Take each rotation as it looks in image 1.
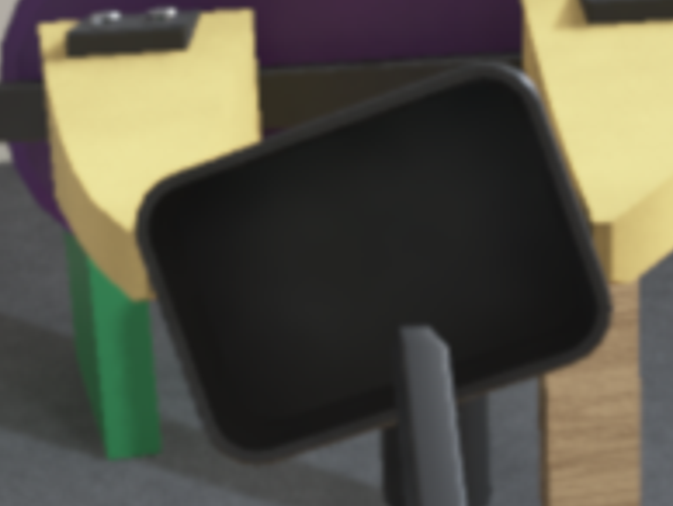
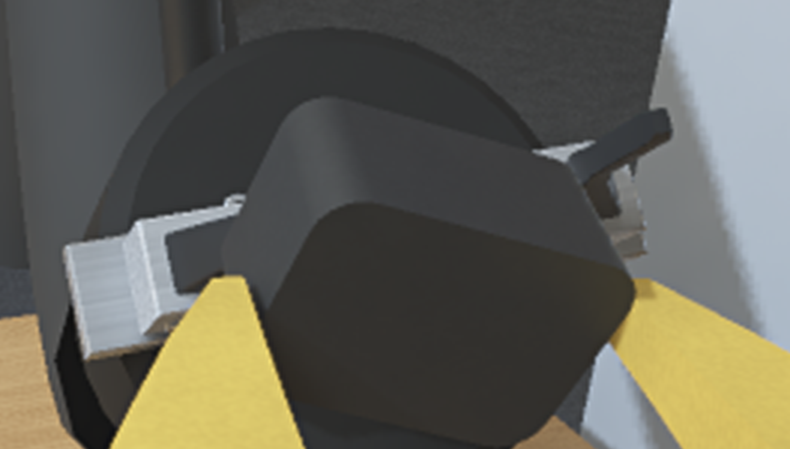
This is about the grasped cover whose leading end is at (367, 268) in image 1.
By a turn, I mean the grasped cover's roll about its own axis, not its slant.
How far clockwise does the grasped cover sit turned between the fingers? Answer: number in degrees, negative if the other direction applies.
-17
